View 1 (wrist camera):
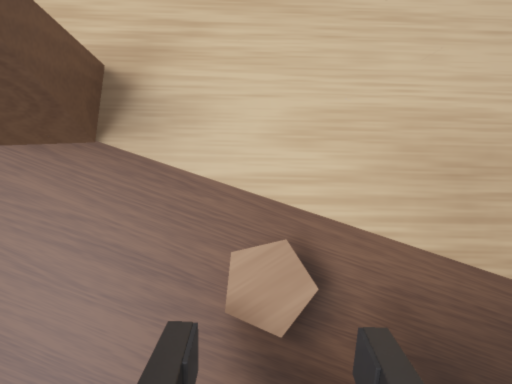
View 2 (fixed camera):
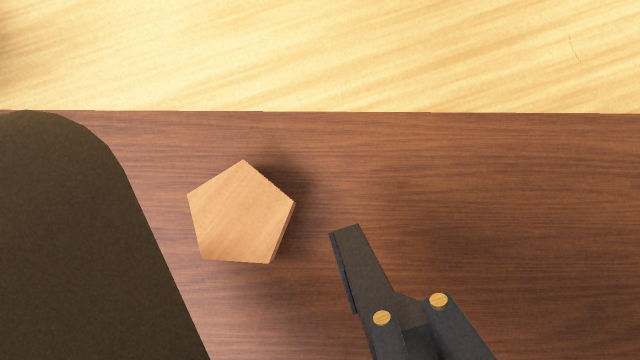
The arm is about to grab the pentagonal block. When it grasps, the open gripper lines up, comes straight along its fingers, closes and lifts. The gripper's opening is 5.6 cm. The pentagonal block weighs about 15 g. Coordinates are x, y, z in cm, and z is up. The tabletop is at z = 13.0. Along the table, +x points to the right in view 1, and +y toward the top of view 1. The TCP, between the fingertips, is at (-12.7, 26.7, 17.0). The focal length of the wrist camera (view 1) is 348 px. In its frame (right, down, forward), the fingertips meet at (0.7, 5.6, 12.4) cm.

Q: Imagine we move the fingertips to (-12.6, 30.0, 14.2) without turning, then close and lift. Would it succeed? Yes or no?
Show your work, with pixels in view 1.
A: Open fingertips: (213, 265) and (333, 269)
Their height above the table: 1.2 cm
Way in: clear.
The fingers overlap it by 1.9 cm from their tips.
Width at the pads: 3.8 cm
Once gripped, the pads press on it head-on.
Weight: about 15 g
Center of mass: (267, 287)
The pads can hold that.
Answer: Yes
